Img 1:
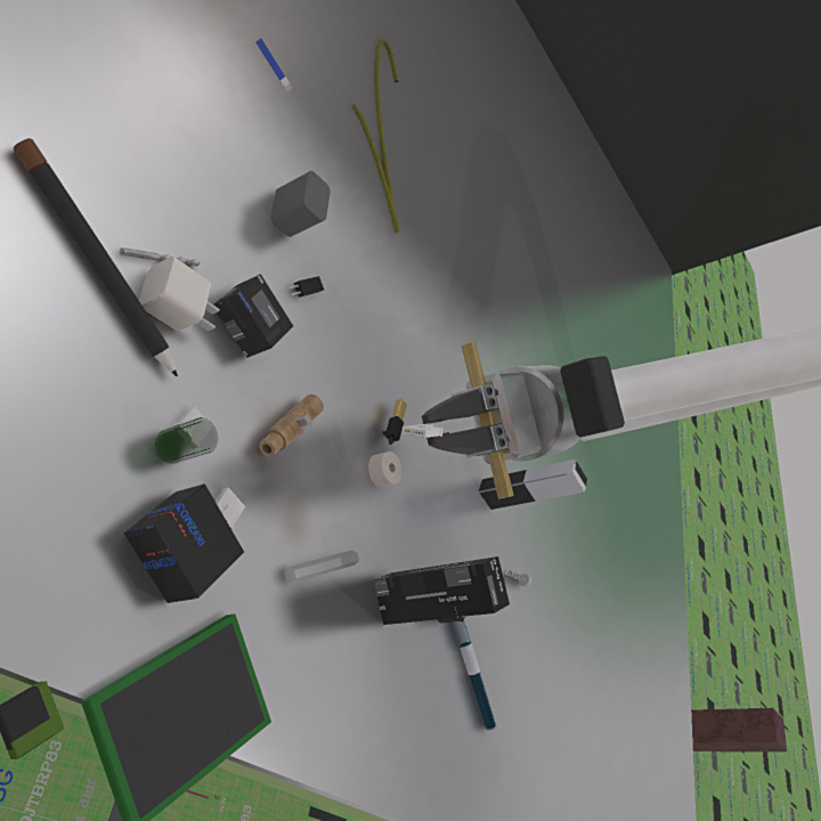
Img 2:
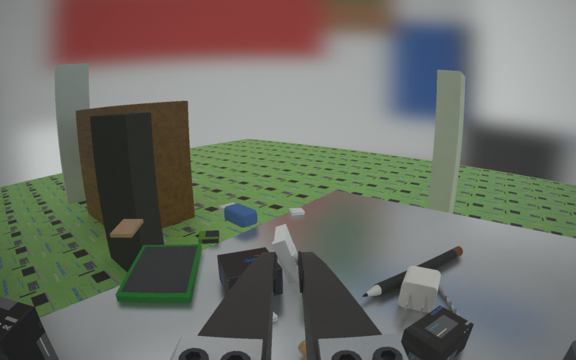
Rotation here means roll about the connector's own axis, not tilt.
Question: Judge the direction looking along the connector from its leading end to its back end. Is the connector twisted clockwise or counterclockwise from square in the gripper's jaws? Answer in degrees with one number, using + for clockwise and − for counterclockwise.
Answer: 20
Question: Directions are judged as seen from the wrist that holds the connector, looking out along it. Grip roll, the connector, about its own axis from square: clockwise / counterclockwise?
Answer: Counterclockwise
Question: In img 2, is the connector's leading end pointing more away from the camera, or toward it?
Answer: Away
